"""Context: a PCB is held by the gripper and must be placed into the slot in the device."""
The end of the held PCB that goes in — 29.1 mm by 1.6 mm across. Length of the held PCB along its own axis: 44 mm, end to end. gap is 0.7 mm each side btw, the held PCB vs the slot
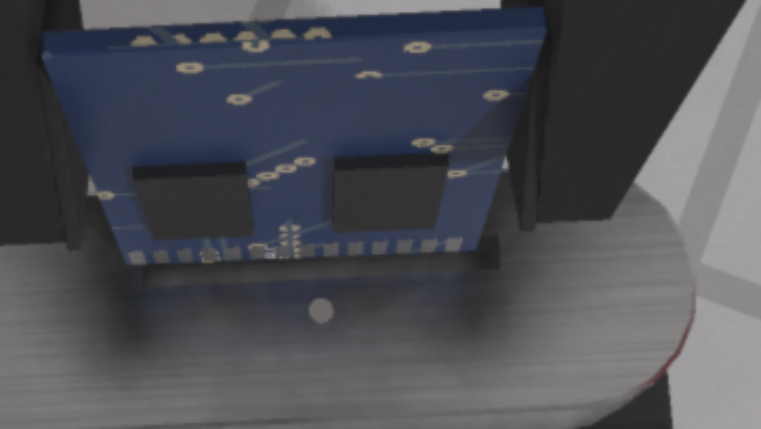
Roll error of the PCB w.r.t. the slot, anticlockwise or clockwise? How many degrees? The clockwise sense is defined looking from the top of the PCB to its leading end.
0.8° clockwise

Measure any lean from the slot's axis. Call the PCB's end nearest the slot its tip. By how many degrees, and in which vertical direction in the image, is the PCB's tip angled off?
3.4° down

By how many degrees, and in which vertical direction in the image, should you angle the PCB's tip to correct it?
3.4° up

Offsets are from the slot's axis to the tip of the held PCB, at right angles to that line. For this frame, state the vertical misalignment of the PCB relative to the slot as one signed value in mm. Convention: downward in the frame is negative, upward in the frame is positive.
+0.6 mm

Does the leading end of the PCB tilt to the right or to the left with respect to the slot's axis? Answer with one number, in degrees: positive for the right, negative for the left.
0.1

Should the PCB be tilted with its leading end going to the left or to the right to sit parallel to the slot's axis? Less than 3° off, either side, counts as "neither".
neither

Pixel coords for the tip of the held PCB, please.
[299, 249]

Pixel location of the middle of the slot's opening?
[318, 261]

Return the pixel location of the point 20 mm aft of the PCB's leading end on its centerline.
[296, 169]

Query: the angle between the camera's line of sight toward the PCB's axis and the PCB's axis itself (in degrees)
16.6

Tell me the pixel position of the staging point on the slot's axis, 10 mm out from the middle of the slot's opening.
[318, 233]

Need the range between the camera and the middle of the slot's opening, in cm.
14.0 cm

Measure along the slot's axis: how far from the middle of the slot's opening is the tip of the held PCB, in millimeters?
Can't tell exactly when looking along the axis: probably 0 to 13 mm. A look from the side would settle it.

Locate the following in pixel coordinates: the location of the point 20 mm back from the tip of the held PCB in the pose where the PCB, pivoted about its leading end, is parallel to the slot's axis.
[297, 185]

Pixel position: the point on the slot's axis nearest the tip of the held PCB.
[318, 256]

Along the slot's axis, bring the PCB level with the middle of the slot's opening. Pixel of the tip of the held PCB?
[299, 254]
